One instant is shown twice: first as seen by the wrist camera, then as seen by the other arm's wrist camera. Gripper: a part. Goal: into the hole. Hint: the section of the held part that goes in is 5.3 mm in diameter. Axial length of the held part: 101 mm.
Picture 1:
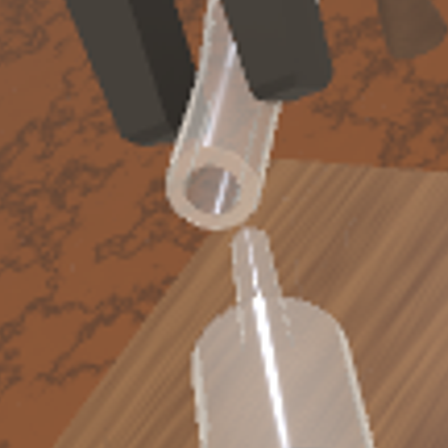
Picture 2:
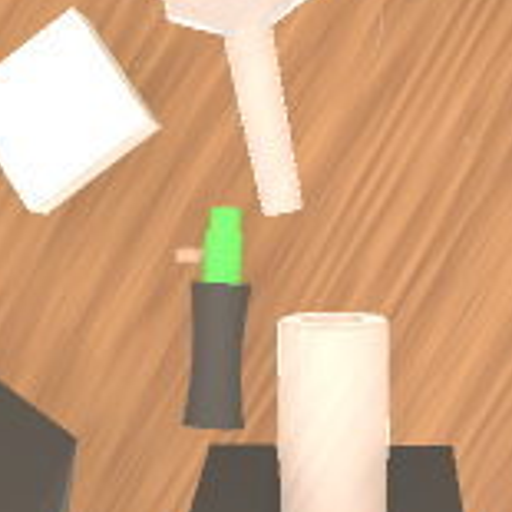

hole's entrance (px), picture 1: (212, 190)
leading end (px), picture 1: (249, 243)
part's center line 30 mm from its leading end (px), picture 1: (278, 404)
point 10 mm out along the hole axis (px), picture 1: (200, 235)
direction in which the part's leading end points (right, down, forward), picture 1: [-0.21, -0.59, 0.78]
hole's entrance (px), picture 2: (332, 318)
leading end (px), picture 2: (283, 211)
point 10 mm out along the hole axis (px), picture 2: (332, 224)
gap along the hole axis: 1.1 cm
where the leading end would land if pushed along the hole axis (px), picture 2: (284, 315)
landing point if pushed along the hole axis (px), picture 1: (260, 191)

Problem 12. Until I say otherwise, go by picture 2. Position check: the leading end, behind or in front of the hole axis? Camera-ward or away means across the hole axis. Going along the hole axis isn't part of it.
behind

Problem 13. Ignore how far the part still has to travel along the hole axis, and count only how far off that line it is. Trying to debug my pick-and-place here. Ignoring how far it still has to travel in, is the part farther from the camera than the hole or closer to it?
Farther

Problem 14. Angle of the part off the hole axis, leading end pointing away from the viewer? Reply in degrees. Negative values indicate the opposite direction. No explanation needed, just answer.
-5.4

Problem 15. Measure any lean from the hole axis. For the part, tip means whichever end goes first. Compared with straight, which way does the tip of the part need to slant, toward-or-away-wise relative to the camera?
Away from the camera

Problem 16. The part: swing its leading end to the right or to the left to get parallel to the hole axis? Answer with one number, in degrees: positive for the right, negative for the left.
-11.3

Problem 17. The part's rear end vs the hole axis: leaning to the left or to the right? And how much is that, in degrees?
left, 11.3°
